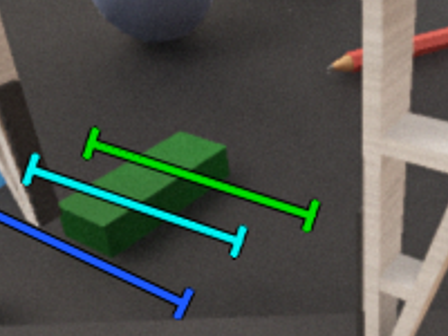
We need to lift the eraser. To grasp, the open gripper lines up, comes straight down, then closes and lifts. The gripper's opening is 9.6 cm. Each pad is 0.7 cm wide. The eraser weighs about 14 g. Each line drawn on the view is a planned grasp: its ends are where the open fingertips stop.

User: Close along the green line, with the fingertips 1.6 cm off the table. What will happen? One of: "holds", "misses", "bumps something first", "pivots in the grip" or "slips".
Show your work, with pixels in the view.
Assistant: Open fingertips: (91, 143) and (311, 215)
Way in: clear.
Between the pads: nothing. They close 0.3 cm short of it.
Answer: misses
